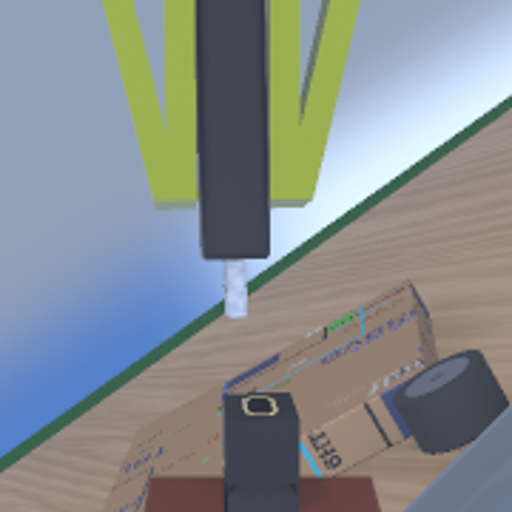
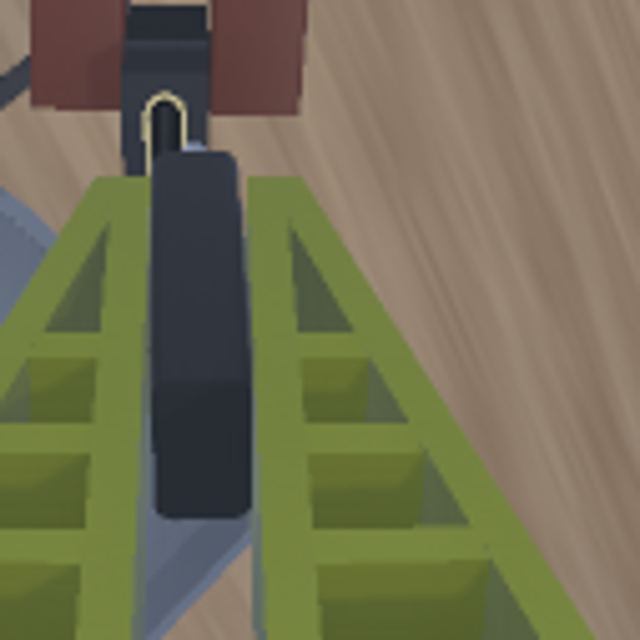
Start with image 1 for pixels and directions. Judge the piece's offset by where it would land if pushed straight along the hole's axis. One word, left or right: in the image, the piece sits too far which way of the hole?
left

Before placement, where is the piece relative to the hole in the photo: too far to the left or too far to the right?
It's too far to the left.

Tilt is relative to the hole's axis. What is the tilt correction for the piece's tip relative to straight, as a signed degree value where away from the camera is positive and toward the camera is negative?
+7°
